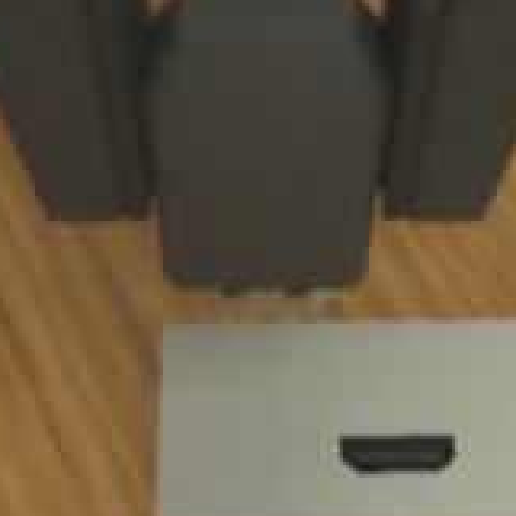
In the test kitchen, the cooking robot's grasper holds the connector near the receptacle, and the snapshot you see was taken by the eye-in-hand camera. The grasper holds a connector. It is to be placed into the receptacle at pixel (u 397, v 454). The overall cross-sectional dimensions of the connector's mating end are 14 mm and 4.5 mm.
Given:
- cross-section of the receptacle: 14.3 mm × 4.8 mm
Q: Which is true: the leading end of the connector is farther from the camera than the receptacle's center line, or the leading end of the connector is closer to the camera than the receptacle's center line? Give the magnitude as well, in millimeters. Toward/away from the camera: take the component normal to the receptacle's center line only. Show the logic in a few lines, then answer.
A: Tip at (264, 292), receptacle at (397, 454)
Gap along the axis ≈ 35.2 mm
Pushed straight in, it lands at (264, 420)
Its miss has a component of 14.8 px farther from the camera
Scale that way ≈ 7.74 px/mm
Offset = 14.8 / 7.74 = 1.9 mm
=> Farther, 1.9 mm
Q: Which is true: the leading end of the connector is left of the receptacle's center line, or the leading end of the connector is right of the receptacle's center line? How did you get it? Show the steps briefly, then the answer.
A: Tip at (264, 292), receptacle at (397, 454)
Gap along the axis ≈ 35.2 mm
Pushed straight in, it lands at (264, 420)
Its miss has a component of 136.1 px left
Scale that way ≈ 8.13 px/mm
Offset = 136.1 / 8.13 = 16.7 mm
=> Left
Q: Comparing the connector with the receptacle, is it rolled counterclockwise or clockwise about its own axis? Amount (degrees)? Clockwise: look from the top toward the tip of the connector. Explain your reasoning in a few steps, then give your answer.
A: Across its tip, its midline runs from (194, 292) to (334, 292)
Matched to the receptacle, that would run from (194, 293) to (334, 292)
So it's rolled about 1° clockwise
=> Clockwise, 1 degree
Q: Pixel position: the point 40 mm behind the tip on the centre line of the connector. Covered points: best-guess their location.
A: (266, 44)
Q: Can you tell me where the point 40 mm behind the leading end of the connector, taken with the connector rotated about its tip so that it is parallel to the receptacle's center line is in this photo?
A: (264, 44)
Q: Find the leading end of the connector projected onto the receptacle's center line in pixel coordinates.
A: (430, 332)
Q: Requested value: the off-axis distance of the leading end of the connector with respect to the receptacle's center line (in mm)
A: 16.9 mm
